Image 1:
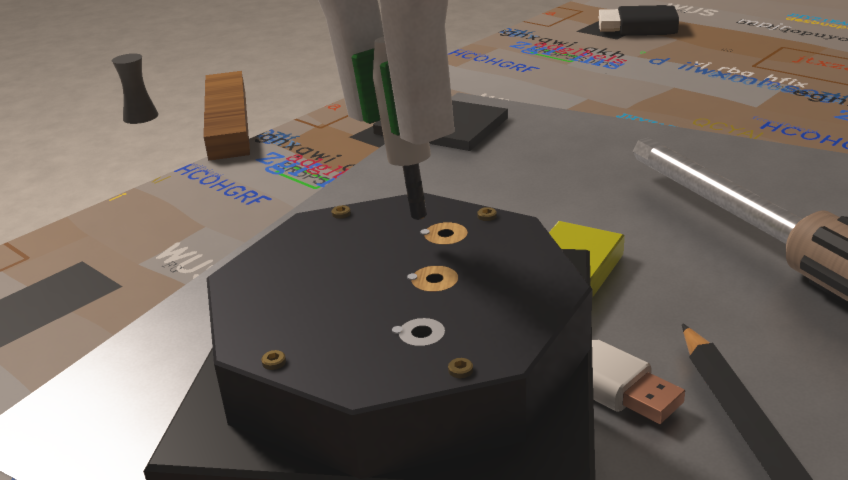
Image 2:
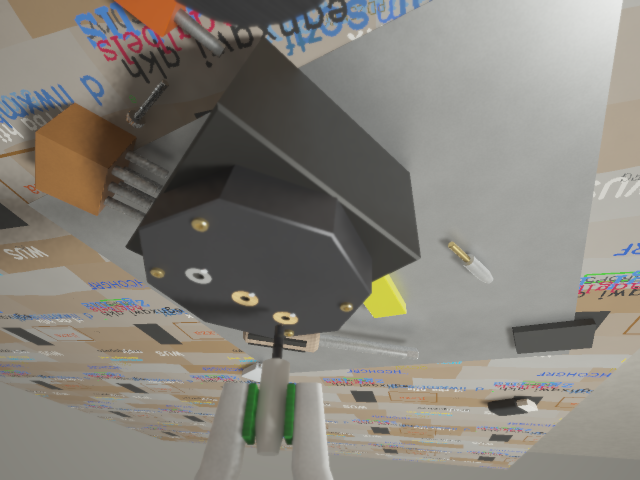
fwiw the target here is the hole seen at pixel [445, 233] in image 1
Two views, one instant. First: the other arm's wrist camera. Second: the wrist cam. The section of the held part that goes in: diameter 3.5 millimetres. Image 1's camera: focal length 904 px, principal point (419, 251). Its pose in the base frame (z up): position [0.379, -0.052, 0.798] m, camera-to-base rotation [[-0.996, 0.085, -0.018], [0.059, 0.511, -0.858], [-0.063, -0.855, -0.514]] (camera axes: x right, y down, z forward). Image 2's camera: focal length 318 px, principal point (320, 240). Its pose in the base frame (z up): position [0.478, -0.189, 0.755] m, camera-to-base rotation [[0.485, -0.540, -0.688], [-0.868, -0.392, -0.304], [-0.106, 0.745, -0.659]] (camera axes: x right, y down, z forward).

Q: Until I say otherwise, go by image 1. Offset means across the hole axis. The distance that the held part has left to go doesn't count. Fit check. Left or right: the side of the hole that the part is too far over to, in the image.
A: Left
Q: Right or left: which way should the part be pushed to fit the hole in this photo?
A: It should be pushed to the right.
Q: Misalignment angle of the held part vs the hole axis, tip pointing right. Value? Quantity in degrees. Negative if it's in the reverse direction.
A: 5
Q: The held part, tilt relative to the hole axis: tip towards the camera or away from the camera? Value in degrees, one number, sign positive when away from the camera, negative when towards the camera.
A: -4
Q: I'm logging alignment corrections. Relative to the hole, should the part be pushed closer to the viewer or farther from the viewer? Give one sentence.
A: It should be pushed farther from the viewer.
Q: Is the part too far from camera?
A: No
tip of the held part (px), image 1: (419, 217)
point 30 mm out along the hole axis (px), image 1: (438, 107)
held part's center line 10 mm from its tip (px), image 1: (412, 174)
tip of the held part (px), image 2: (280, 325)
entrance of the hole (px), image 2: (285, 318)
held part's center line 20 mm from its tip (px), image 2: (274, 382)
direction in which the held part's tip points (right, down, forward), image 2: [0.00, -0.73, 0.69]
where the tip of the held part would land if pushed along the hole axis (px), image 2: (283, 309)
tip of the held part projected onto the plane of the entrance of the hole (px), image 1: (421, 243)
